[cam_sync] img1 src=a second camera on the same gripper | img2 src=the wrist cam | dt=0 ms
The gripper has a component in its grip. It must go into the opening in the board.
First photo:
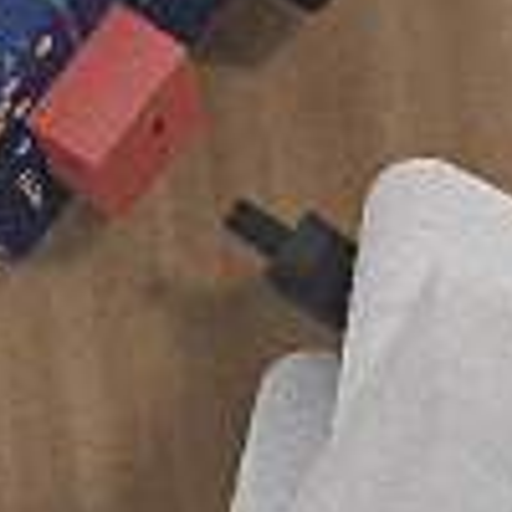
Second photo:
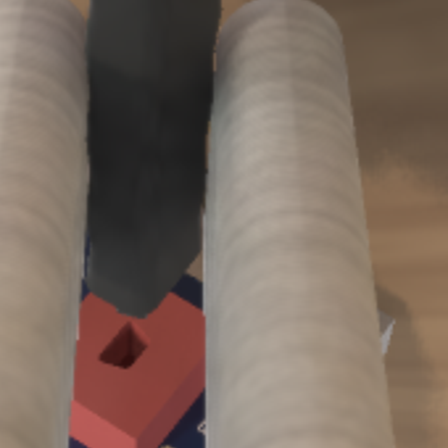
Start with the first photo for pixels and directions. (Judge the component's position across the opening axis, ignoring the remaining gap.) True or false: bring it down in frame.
False
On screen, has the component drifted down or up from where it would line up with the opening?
Down
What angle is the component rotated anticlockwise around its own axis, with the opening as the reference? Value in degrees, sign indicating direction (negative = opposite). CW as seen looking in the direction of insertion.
2
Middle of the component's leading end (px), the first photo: (234,215)
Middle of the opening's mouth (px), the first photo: (154,139)
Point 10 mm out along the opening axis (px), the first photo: (264,213)
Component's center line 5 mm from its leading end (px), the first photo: (290,252)
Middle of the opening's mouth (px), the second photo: (126,347)
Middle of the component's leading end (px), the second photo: (142,300)
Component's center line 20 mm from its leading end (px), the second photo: (149,139)
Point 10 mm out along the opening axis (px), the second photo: (128,278)
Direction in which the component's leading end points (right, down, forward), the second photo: [-0.03, 0.58, 0.81]
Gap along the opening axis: 8.3 mm
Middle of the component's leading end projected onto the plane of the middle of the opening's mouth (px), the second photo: (140,356)
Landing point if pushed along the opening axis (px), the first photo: (142,154)
